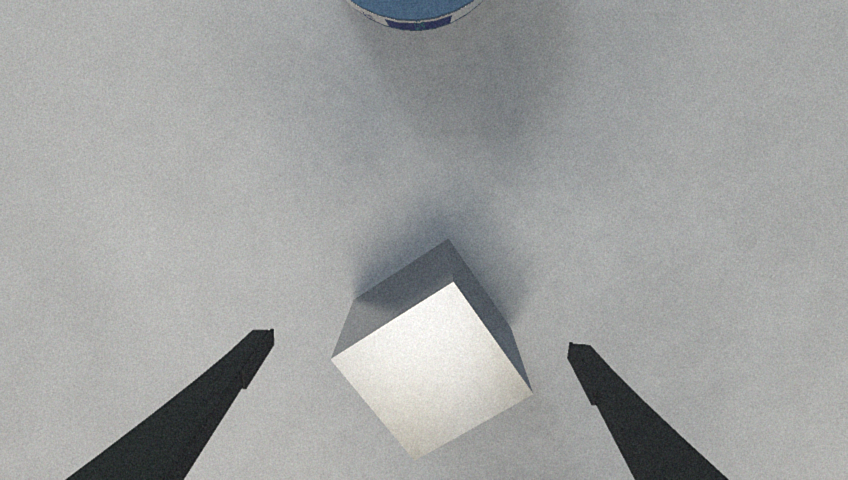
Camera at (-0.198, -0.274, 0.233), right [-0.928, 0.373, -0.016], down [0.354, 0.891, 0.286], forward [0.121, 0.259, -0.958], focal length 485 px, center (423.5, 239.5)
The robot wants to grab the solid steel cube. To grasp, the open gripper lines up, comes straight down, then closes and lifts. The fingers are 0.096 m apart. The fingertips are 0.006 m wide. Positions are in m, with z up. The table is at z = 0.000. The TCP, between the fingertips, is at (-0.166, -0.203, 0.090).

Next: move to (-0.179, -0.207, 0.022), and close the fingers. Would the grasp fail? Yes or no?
Yes

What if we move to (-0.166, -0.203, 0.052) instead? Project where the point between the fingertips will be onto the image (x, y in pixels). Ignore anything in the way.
(423, 296)

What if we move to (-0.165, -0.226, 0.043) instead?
(398, 239)

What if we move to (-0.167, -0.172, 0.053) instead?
(451, 361)

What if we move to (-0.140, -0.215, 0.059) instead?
(348, 300)
